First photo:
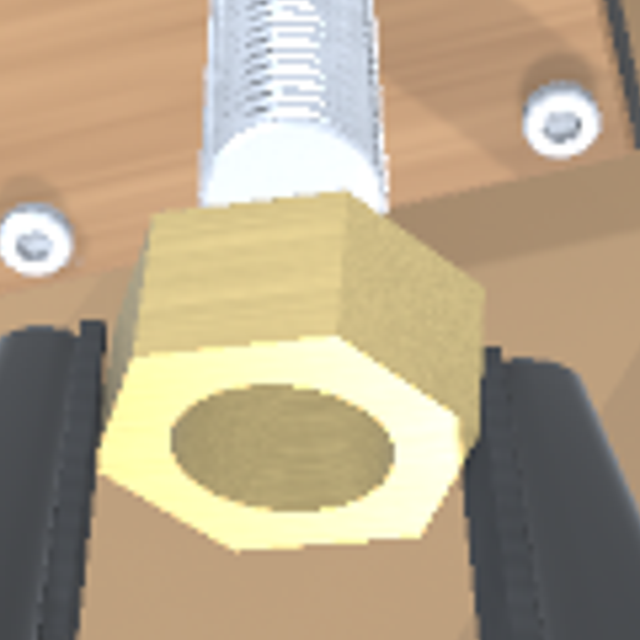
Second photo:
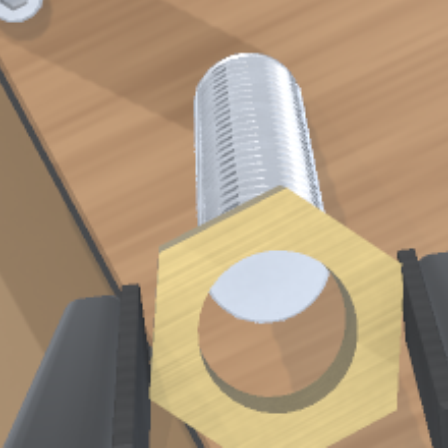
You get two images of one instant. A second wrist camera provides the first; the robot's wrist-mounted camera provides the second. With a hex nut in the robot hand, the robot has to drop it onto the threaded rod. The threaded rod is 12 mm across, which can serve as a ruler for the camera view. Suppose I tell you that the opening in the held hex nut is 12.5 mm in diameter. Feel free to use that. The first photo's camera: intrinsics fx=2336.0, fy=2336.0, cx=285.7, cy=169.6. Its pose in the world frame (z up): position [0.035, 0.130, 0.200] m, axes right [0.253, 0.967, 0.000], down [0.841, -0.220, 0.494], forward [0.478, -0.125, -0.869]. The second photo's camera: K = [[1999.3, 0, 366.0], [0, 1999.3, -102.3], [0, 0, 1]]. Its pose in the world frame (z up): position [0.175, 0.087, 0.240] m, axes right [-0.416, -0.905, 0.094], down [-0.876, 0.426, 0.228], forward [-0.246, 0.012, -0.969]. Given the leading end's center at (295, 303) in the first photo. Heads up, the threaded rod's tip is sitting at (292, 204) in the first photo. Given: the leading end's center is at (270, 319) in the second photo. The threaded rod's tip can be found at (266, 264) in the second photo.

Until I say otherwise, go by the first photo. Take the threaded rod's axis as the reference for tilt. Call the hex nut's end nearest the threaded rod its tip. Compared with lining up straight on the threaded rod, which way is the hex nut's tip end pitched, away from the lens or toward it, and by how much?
Toward the lens, 20°
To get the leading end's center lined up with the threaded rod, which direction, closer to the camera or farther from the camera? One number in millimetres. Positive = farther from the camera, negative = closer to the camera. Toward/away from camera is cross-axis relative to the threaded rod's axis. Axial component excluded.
0
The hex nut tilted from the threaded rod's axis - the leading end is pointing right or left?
Right
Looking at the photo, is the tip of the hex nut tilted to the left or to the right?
To the right.
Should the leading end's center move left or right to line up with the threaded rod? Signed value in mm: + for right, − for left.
0
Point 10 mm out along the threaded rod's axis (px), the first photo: (293, 290)
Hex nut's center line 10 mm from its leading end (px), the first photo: (282, 447)
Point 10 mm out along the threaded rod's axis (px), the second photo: (271, 312)
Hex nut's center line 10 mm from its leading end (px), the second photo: (278, 331)
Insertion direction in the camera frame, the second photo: [-0.09, -0.23, 0.97]
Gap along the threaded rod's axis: 11 mm
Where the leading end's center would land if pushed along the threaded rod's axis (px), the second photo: (264, 264)
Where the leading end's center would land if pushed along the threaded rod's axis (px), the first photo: (295, 204)
